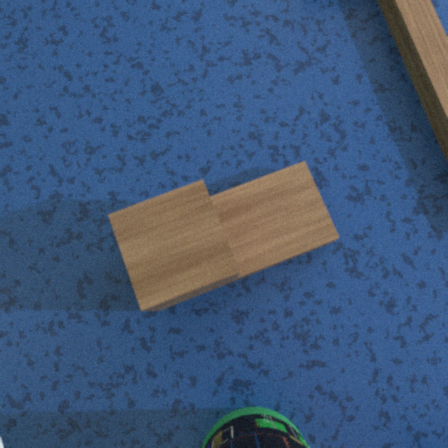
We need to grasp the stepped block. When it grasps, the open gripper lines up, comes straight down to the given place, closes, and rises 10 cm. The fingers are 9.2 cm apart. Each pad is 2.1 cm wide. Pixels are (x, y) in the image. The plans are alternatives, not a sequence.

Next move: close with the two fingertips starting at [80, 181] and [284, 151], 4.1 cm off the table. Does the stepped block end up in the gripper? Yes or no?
No

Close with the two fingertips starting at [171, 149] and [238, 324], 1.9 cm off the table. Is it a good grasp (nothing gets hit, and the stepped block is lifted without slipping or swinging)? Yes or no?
Yes

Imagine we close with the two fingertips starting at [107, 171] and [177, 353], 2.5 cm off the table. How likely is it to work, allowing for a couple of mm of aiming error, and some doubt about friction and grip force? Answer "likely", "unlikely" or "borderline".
likely

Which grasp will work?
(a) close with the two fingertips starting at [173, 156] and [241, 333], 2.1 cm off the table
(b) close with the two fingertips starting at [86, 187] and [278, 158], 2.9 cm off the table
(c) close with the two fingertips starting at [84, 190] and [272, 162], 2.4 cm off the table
(a)

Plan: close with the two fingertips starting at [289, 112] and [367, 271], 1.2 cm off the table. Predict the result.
It's held firmly, and lifts cleanly.

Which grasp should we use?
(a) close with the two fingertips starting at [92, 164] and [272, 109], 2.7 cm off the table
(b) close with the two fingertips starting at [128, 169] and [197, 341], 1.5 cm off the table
(b)
